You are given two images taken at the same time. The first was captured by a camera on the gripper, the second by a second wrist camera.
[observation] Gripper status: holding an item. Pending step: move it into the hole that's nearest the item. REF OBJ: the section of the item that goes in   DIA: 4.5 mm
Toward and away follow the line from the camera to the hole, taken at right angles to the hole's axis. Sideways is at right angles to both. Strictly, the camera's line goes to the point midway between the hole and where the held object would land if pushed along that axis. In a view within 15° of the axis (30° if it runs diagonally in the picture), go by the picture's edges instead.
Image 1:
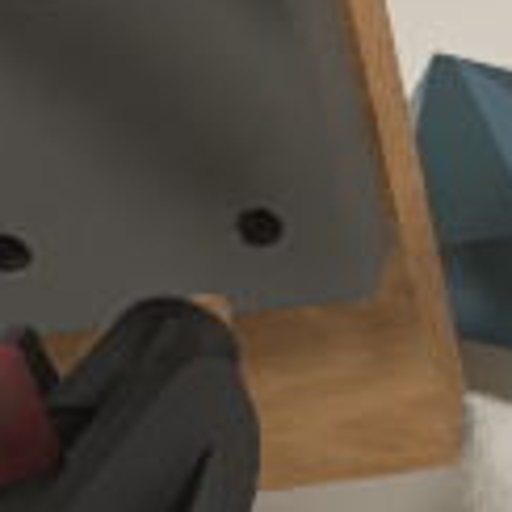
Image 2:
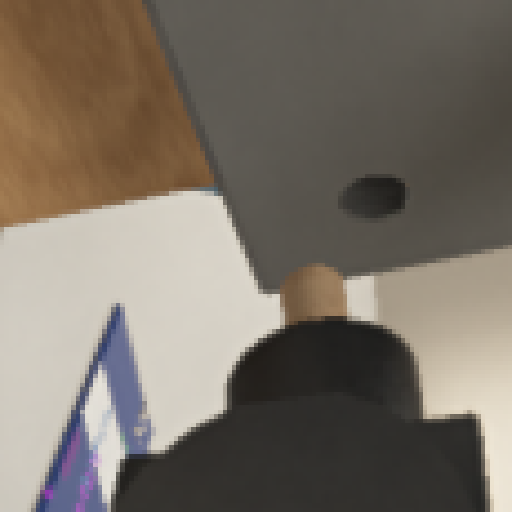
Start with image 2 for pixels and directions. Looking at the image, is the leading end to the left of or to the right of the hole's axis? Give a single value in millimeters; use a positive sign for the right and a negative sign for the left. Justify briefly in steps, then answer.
Leading end at [312, 287], hole at [375, 199]
Gap along the axis ≈ 9.0 mm
Pushed straight in, it lands at [306, 180]
Its miss has a component of 66.9 px to the left
Scale that way ≈ 12.8 px/mm
Offset = 66.9 / 12.8 = 5.2 mm
Final answer: -5.2

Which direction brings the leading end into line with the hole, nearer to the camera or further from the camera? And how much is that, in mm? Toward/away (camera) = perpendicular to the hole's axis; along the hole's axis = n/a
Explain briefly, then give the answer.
Image 2: leading end at [312, 287], hole at [375, 199]
Image 1: leading end at [211, 310], hole at [258, 229]
Let g be the gap along the axis, d the offset away from image 2's camera, and s the offset to the right in image 2
s ≈ -5.2 mm
In image 2 it looks 5.2 mm out along the axis: 0.79 g + 0.61 d + 0.02 s = 5.2
In image 1 it looks -0.1 mm across the axis (right is positive): 0.87 d - 0.5 s = -0.1
Solving: g = 9.1 mm, d = -3.1 mm
Final answer: further, 3.1 mm

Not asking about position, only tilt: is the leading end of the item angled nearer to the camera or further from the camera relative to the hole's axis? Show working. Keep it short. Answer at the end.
If it were straight, the item would be seen about 56° from end-on
It's seen about 49° from end-on
Its back end leans 56 - 49 = 7° nearer to the camera, so its leading end points further from the camera
Final answer: further
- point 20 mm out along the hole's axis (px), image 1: [201, 327]
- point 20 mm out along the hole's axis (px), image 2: [409, 471]
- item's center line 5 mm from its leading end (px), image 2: [319, 351]
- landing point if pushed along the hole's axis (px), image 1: [236, 267]
